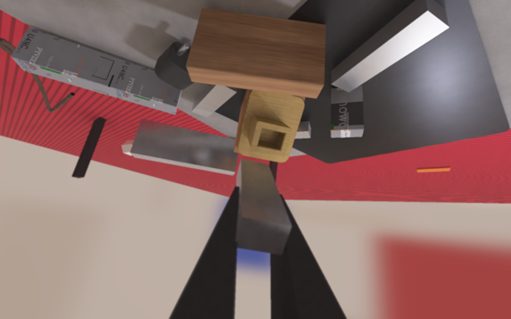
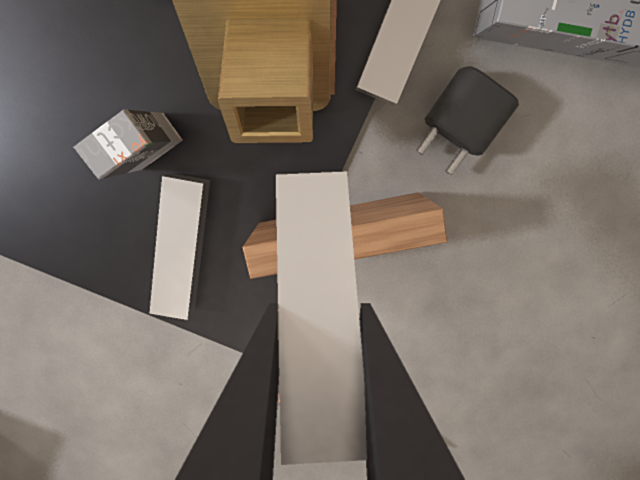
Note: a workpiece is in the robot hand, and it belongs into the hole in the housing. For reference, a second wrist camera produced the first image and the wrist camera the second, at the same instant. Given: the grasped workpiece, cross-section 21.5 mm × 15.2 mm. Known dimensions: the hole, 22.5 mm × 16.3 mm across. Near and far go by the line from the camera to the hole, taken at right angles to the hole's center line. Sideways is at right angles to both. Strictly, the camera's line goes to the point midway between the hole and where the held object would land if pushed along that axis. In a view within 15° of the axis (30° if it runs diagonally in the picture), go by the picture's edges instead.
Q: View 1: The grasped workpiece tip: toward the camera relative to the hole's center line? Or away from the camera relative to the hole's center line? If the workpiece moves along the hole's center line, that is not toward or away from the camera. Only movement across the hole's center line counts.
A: Away

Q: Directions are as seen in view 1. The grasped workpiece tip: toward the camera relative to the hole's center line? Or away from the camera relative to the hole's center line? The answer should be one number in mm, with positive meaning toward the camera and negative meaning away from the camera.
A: -4.0

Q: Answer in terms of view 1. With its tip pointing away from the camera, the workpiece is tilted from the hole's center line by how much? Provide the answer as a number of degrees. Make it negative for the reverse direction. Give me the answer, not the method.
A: 3

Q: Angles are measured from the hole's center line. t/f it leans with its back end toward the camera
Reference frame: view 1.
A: true
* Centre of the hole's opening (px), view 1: [271, 139]
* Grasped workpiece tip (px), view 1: [252, 170]
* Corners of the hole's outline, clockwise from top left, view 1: [262, 128], [285, 133], [280, 150], [257, 145]
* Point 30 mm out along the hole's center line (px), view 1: [278, 149]
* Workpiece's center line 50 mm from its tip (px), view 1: [257, 202]
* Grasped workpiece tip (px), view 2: [311, 185]
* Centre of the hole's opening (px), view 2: [268, 121]
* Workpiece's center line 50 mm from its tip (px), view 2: [319, 344]
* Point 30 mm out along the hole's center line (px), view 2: [264, 188]
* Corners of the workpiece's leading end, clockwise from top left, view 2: [275, 174], [346, 171], [344, 194], [280, 197]
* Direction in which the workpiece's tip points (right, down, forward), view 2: [-0.05, -0.93, 0.36]
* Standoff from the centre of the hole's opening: 39.1 mm
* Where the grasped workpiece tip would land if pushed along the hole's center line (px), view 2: [312, 88]
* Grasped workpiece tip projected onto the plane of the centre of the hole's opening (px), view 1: [248, 154]

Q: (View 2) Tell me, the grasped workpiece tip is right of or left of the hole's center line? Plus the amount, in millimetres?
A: Right, 15.9 mm

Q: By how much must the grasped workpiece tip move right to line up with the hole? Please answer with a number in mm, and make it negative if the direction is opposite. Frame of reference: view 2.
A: -15.9
